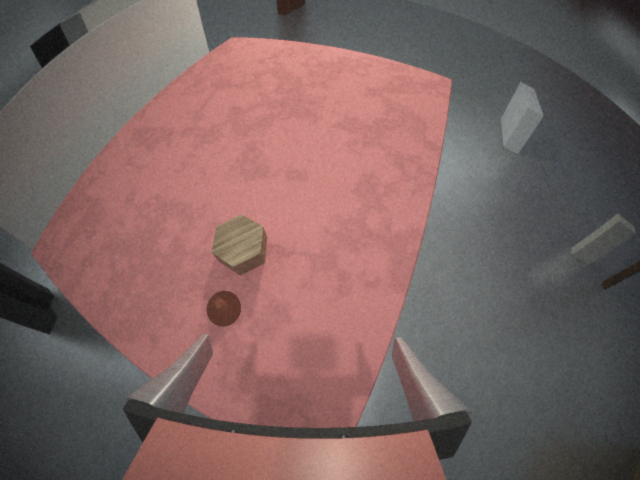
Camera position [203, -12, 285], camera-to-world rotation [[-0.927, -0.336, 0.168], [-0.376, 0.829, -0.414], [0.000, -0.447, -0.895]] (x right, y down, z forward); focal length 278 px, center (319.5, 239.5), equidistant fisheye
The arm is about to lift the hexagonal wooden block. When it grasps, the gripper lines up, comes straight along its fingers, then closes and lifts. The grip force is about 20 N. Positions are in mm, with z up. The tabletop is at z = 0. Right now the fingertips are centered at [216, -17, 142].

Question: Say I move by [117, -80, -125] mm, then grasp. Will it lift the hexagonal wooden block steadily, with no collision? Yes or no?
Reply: Yes

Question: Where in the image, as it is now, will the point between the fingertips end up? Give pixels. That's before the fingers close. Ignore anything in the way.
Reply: [239, 244]

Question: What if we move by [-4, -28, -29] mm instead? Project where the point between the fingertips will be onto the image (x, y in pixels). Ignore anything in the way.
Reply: [327, 314]

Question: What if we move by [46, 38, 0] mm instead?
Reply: [193, 376]

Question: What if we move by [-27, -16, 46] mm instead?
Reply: [378, 325]

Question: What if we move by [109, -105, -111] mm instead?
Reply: [253, 222]
